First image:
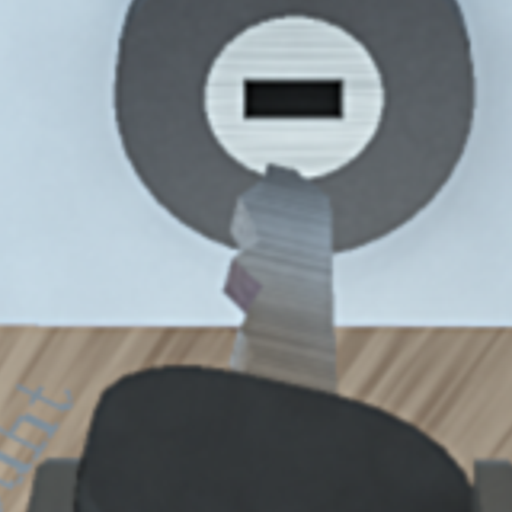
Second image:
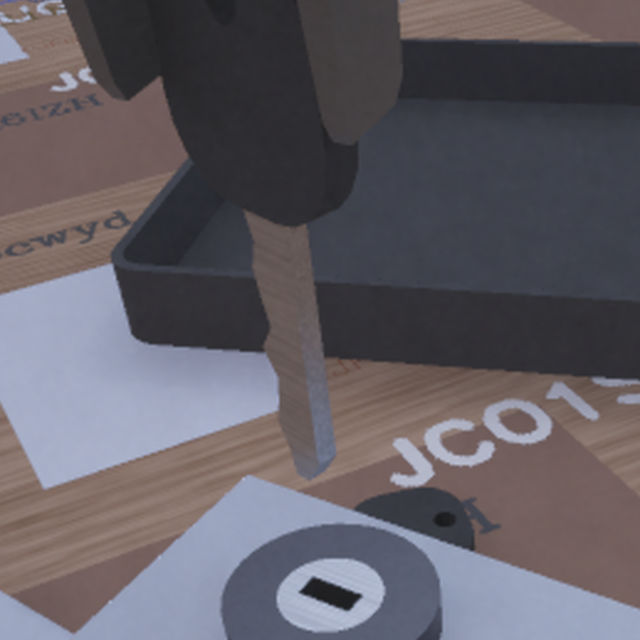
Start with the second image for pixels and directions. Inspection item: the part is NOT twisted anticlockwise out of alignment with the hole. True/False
True
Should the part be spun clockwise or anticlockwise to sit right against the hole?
anticlockwise
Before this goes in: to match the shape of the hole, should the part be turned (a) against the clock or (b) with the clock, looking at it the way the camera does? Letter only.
a
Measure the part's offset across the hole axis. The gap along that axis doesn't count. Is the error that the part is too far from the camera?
Yes
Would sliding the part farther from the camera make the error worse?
Yes
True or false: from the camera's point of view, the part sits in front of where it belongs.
False
